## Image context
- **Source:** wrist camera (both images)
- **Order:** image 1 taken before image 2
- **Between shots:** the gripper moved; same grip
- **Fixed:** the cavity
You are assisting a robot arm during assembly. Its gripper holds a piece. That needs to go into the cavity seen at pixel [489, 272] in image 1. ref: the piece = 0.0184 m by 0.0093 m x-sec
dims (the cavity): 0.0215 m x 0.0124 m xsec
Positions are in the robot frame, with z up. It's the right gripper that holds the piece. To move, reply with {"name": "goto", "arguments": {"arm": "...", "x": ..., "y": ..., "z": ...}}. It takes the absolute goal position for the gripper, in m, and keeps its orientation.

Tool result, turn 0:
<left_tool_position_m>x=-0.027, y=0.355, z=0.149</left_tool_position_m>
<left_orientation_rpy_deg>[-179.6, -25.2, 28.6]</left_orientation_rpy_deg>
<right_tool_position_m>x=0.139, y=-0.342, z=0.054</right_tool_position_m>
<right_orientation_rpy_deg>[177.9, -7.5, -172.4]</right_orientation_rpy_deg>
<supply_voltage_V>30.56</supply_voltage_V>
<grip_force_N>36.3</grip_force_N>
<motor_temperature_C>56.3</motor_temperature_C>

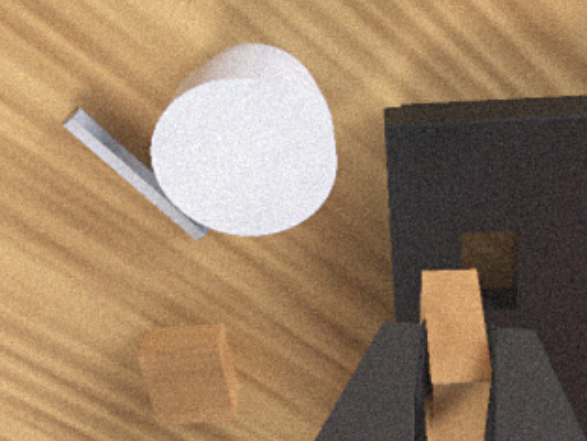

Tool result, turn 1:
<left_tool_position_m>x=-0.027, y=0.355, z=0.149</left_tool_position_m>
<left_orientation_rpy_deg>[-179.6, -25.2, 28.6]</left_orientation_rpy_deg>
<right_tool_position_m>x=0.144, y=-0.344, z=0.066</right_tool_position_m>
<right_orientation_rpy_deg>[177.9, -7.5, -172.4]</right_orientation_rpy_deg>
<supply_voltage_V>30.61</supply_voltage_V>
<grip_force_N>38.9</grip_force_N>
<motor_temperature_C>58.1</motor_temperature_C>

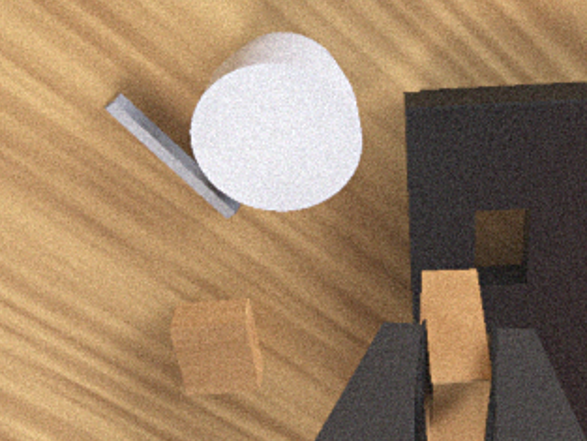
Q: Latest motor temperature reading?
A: 58.1 C

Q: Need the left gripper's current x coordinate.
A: -0.027 m

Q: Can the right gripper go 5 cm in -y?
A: {"name": "goto", "arguments": {"arm": "right", "x": 0.144, "y": -0.394, "z": 0.066}}
